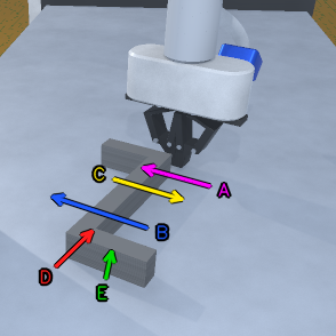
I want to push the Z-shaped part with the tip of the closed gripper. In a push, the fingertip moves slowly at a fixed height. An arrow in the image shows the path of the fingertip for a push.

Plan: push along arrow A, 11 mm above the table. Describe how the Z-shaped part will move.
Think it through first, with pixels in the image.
The push goes from (209, 186) to (144, 168).
In the image, it goes mostly left.
The center of mass is at (124, 200).
The push's line passes above the center of mass.
Pushing left, above the center of mass, turns it counterclockwise.
Answer: It slides, and turns counterclockwise by about 15° (seen from above).
